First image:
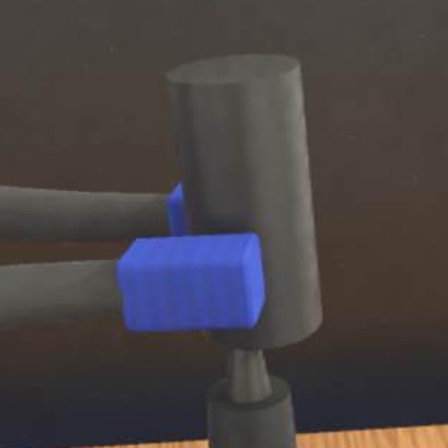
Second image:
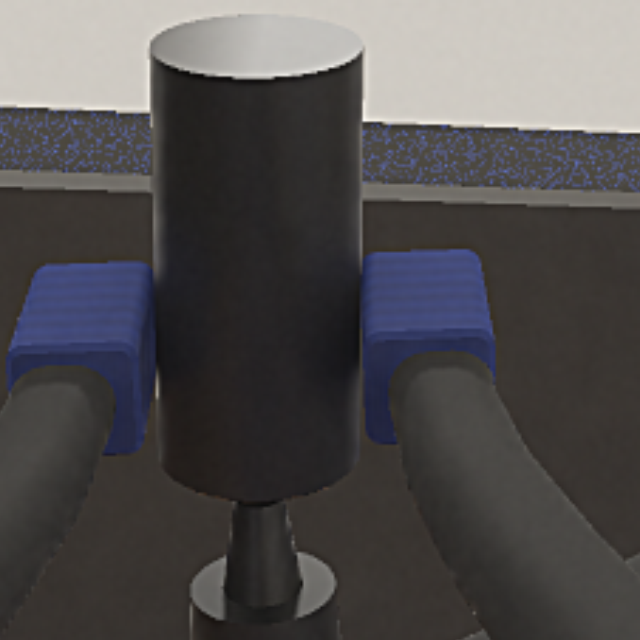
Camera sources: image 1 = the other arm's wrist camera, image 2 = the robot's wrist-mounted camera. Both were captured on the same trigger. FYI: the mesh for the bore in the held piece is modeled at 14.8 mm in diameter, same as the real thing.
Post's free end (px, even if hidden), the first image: (244, 340)
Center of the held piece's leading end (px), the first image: (262, 324)
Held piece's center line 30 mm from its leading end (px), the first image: (237, 110)
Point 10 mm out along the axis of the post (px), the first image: (239, 273)
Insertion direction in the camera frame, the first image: [0.04, 0.92, 0.40]
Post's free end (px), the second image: (258, 496)
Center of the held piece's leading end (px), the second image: (259, 452)
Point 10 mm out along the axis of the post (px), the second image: (253, 382)
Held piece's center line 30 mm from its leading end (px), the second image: (257, 107)
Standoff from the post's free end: 0.0025 m
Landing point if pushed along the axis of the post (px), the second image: (260, 480)
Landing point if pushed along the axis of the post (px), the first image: (263, 340)
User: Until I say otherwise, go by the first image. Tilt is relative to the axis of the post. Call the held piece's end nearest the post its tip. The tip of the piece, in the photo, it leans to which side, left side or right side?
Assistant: right
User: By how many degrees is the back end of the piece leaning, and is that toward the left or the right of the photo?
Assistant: 2°, toward the left.
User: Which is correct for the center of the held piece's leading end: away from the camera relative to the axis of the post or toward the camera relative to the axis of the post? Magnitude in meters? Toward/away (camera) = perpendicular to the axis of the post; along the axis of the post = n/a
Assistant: Toward, 0.0005 m
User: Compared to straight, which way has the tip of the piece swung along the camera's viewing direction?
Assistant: Away from the camera
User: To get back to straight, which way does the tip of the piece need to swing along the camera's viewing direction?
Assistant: Toward the camera
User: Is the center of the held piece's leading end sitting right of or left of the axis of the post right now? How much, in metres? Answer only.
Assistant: Right, 0.0027 m
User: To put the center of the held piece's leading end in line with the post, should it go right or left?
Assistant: Left
